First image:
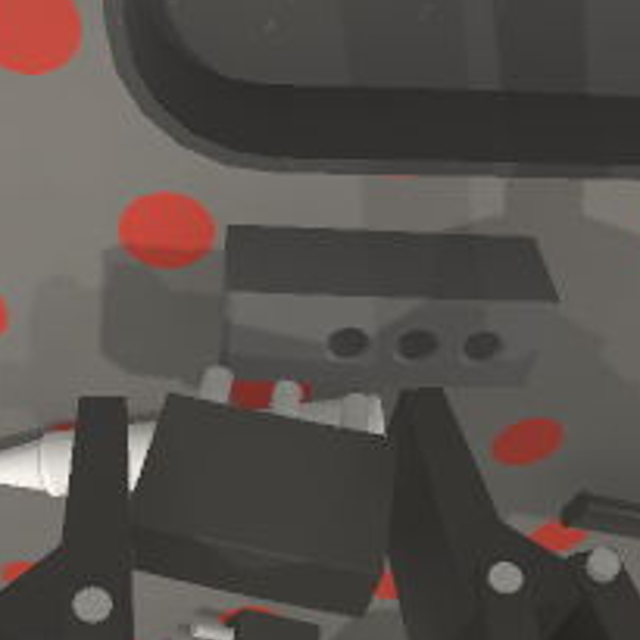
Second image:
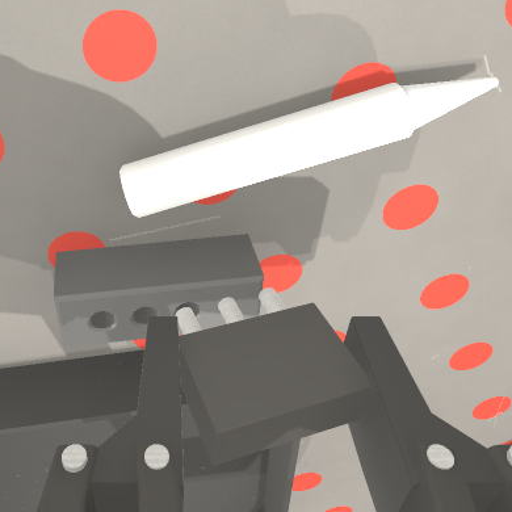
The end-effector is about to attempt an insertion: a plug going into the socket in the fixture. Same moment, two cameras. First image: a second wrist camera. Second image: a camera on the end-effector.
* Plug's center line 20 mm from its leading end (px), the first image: (268, 481)
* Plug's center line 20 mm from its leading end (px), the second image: (258, 362)
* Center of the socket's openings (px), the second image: (145, 317)
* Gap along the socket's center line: 4.1 mm
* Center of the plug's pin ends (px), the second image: (226, 303)
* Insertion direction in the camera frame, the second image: [-0.11, -0.58, 0.81]
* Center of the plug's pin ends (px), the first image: (288, 389)
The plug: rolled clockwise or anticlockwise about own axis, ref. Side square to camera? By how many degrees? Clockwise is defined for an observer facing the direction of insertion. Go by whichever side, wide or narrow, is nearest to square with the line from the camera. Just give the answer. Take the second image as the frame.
23.8° clockwise
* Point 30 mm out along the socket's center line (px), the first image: (443, 490)
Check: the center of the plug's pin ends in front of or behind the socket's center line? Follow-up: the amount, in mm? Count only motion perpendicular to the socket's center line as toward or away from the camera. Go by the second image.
3.7 mm in front
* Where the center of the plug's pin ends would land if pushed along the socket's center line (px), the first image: (287, 372)
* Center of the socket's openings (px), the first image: (416, 347)
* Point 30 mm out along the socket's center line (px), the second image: (157, 414)
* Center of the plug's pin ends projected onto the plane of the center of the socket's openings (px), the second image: (222, 292)
